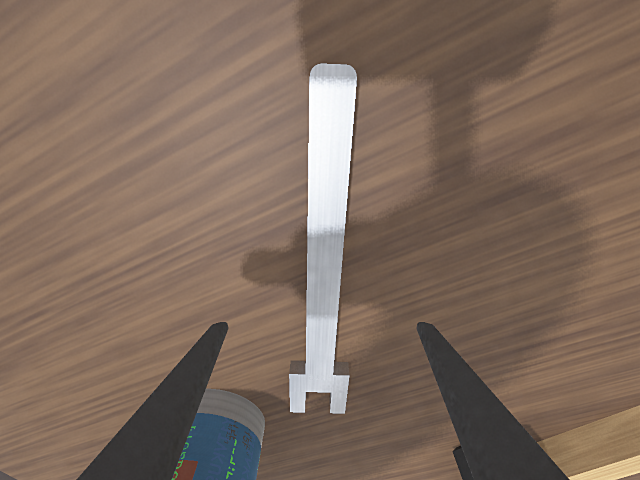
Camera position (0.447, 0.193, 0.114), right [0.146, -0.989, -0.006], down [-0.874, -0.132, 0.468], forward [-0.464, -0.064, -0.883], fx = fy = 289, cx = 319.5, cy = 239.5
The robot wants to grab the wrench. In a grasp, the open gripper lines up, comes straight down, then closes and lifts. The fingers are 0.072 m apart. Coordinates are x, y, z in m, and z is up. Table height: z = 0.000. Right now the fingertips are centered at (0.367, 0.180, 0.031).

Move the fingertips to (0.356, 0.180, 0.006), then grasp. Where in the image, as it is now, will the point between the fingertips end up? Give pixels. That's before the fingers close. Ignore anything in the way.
(318, 304)

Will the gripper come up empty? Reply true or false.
false

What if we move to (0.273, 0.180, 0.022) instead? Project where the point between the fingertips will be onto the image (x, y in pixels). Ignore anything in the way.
(297, 437)

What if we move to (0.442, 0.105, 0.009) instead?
(570, 142)

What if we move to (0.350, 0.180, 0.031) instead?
(316, 356)

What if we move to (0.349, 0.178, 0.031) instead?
(320, 358)

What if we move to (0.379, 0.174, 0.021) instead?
(341, 287)

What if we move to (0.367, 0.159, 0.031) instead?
(377, 332)
